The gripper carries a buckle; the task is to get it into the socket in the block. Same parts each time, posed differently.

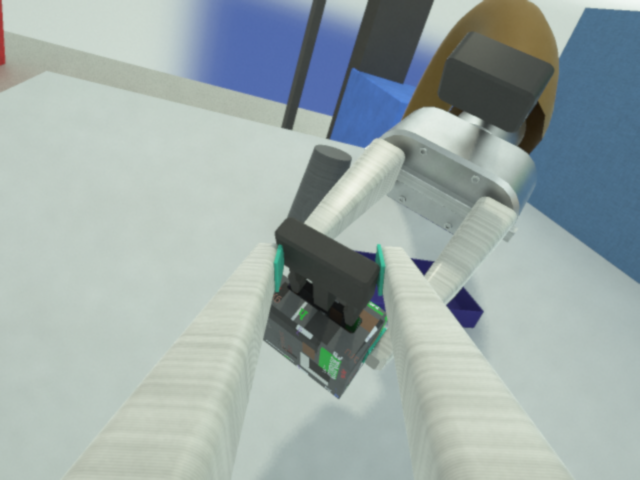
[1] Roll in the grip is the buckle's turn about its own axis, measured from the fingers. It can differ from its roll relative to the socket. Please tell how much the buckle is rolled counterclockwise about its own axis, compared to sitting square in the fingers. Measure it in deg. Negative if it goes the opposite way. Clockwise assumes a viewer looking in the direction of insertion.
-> -31

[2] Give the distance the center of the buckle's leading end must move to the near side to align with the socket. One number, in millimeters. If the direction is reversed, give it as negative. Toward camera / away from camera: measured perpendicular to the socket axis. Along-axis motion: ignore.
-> 0.4

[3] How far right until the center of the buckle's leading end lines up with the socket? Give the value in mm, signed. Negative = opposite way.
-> -0.3

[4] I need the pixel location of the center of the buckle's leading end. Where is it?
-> (325, 301)

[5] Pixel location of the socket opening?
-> (324, 303)

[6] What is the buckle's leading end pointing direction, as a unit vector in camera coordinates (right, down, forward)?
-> [0.00, 0.53, 0.85]

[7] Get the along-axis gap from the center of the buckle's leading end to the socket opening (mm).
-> 0.7

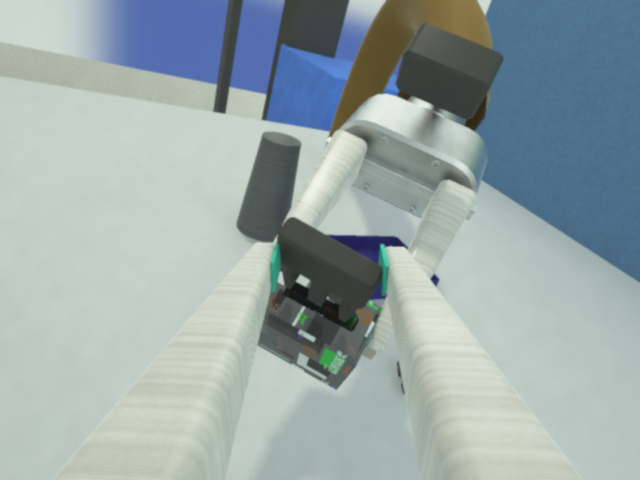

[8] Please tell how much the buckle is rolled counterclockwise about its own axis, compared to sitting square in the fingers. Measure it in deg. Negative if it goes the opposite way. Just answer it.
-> -28

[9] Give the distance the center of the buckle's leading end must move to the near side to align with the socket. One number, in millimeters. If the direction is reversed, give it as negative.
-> 0.4

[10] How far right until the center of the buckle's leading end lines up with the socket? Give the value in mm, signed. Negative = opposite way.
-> 2.0

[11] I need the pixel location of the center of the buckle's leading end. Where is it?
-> (318, 297)

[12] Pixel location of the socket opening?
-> (321, 305)

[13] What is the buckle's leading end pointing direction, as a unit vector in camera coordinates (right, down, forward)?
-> [-0.10, 0.48, 0.87]

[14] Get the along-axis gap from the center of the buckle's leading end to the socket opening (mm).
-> 6.1

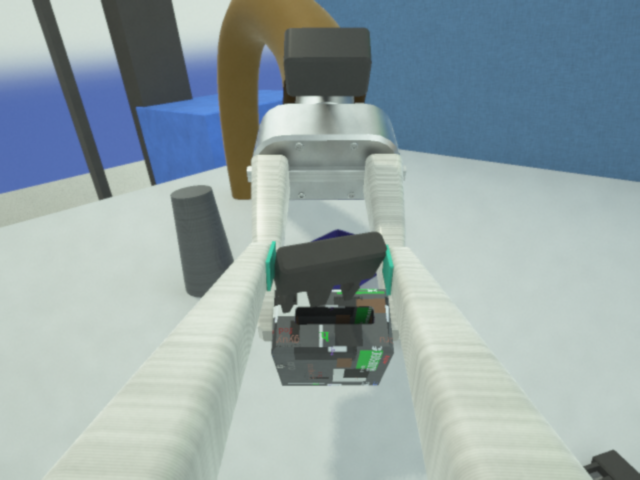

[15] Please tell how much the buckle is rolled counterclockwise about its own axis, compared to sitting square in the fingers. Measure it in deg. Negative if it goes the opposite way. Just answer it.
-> 18

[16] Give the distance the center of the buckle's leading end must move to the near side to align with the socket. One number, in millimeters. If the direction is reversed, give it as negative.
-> 2.6

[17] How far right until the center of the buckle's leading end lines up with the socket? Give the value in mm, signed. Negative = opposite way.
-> 7.3

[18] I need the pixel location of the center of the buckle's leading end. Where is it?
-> (315, 299)

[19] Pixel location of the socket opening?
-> (334, 315)

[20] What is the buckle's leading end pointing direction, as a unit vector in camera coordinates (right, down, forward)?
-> [-0.15, 0.50, 0.85]

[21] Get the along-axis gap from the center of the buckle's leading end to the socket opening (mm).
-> 9.2
